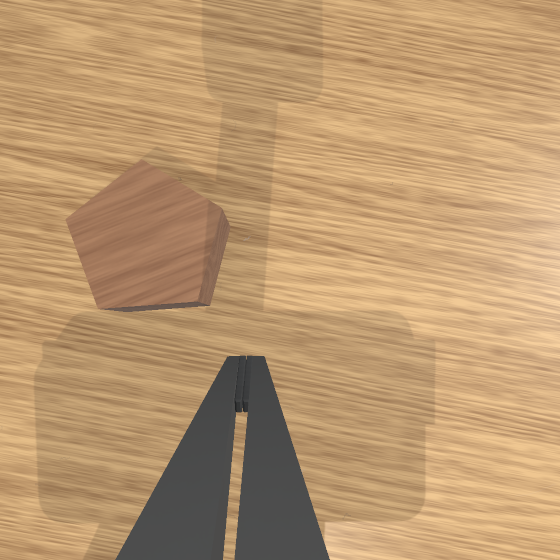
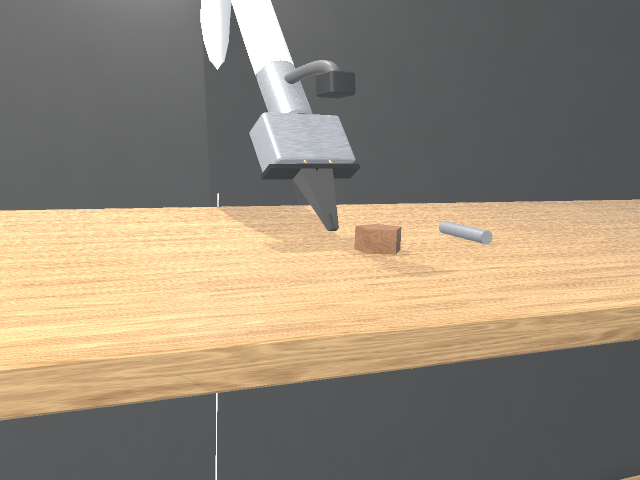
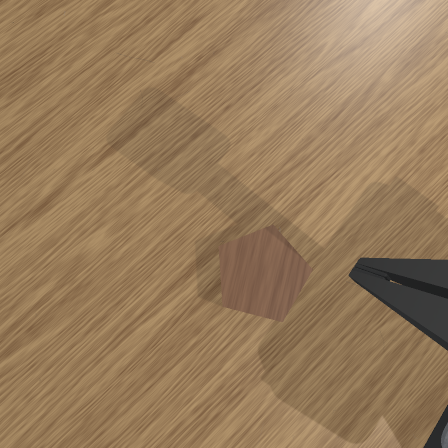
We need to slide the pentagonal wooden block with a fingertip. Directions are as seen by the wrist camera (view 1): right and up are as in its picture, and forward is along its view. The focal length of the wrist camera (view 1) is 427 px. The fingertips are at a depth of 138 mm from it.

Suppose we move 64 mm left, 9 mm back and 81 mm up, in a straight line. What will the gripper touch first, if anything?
The pentagonal wooden block

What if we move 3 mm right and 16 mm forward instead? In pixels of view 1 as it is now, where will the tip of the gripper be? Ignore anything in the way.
(258, 352)
